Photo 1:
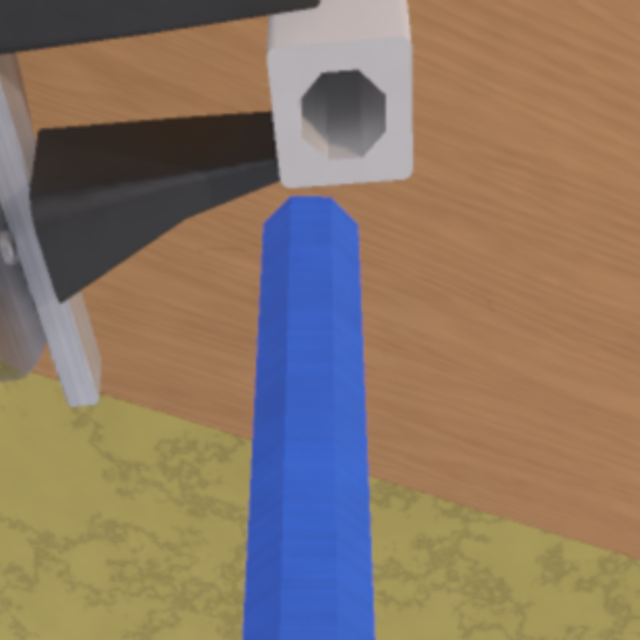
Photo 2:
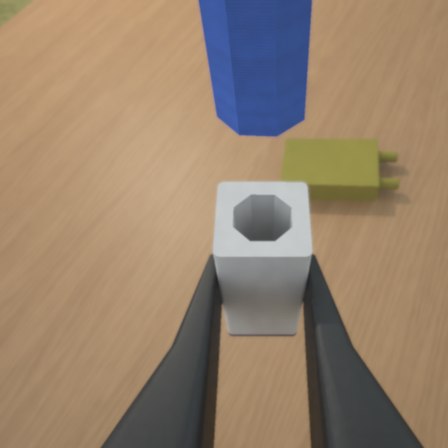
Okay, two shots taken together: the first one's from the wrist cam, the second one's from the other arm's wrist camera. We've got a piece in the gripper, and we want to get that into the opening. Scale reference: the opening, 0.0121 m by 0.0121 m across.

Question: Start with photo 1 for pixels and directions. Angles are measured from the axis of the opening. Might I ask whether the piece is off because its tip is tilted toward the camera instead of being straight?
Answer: No

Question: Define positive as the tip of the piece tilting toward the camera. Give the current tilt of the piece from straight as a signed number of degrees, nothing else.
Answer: -2

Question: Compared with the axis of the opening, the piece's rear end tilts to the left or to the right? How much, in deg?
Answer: 0°
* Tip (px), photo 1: [310, 242]
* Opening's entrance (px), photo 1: [342, 116]
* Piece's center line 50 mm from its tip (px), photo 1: [309, 524]
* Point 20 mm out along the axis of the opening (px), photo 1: [345, 197]
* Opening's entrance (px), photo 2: [262, 217]
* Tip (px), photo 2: [262, 106]
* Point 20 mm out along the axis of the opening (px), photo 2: [262, 138]
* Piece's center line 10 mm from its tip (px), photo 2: [258, 30]
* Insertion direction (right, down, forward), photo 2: [-0.01, 0.50, 0.86]
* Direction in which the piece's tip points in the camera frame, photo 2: [0.03, 0.50, 0.86]
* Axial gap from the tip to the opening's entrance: 29.4 mm
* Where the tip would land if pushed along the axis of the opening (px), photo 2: [262, 235]
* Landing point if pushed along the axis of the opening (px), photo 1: [310, 118]

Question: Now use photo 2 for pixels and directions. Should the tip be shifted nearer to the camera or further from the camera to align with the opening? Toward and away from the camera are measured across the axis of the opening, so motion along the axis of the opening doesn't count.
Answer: Further

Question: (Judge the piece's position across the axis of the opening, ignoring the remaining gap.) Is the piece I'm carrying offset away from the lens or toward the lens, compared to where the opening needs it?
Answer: It's offset toward the lens.
